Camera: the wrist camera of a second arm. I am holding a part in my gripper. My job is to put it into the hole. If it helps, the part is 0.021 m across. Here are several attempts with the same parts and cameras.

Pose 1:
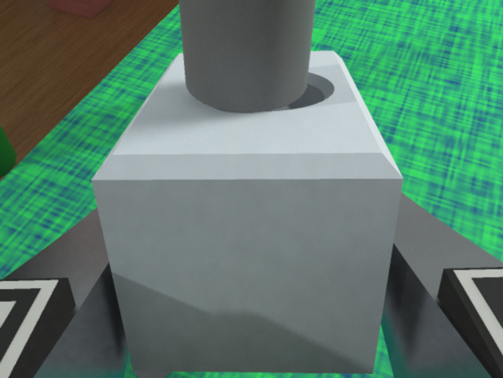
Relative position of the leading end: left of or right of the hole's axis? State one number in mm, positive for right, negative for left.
-3
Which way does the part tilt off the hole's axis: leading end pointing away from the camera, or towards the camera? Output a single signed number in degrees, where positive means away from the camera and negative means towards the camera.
11
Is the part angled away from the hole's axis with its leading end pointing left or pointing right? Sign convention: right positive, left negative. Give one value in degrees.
-2
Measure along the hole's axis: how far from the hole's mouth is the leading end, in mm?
2 mm

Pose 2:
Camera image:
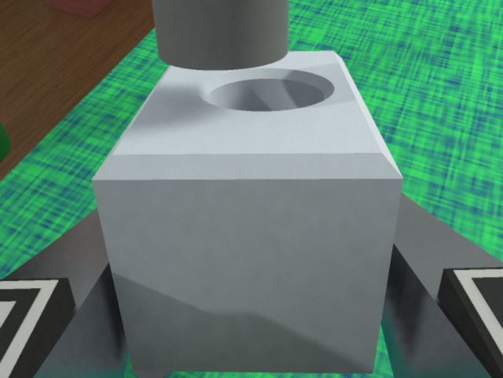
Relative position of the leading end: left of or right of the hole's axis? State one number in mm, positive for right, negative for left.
-7
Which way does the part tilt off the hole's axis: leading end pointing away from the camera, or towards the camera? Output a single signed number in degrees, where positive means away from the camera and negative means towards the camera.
0
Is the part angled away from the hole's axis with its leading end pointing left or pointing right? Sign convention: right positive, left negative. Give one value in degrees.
0
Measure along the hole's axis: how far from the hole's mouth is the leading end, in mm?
8 mm

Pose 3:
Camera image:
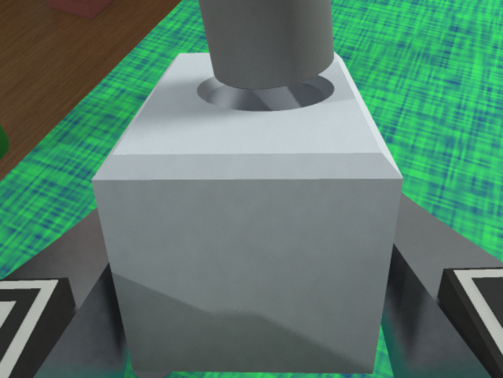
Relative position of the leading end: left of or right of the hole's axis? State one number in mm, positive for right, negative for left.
1
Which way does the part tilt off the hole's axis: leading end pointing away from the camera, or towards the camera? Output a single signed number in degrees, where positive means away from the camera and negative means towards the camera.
6
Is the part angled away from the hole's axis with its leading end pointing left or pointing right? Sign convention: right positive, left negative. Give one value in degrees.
7
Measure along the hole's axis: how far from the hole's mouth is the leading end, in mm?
4 mm

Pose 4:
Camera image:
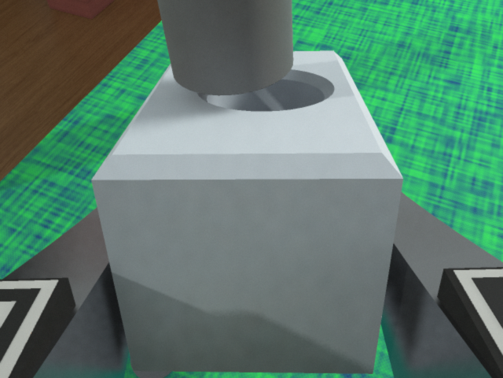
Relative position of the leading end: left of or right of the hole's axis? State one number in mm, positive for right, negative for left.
-6
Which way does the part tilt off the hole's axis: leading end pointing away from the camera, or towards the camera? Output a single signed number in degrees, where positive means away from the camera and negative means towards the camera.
11
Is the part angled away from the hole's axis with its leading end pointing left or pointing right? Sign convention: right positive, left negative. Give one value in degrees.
4
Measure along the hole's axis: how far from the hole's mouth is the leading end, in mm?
4 mm

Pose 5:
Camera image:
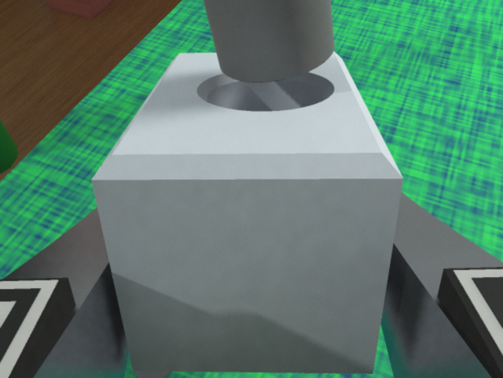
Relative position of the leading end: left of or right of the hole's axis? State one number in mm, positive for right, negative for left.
2
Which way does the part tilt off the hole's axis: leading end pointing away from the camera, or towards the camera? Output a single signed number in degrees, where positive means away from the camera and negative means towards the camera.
10
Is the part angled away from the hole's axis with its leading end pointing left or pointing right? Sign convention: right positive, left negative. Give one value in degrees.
9
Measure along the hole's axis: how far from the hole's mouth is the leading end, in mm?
5 mm

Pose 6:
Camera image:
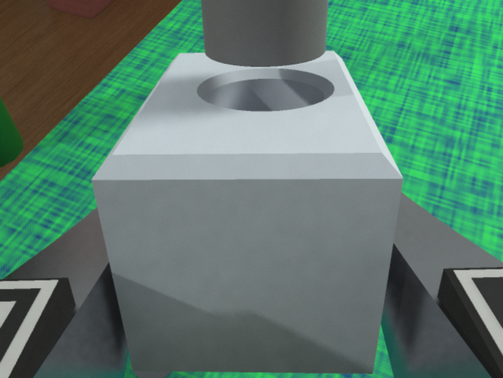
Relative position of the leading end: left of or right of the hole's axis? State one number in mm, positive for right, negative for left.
0
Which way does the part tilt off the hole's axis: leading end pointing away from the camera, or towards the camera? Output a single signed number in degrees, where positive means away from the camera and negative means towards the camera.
0
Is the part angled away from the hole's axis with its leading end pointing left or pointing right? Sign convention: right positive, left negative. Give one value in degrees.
0
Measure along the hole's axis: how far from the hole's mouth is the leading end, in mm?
6 mm

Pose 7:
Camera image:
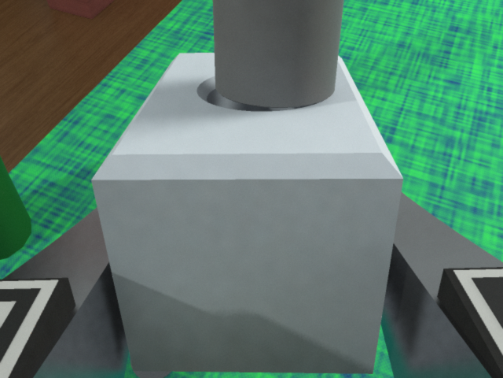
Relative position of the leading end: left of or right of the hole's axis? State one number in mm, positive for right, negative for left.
2
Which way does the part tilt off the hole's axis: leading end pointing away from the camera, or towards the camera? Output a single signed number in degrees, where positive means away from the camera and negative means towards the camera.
1
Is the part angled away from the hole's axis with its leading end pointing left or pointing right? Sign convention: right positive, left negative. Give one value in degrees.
-2
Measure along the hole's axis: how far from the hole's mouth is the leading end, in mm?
0 mm

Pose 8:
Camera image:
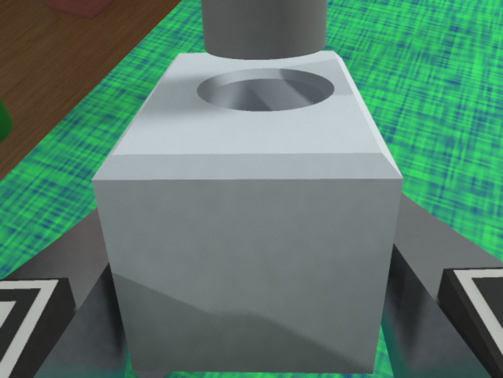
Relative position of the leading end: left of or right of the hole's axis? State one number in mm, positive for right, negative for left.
0
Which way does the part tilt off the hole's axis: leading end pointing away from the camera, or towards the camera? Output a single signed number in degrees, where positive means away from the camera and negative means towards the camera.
-3
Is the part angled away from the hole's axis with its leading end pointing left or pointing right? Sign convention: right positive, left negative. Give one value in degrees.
1
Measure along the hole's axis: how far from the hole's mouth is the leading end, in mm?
7 mm
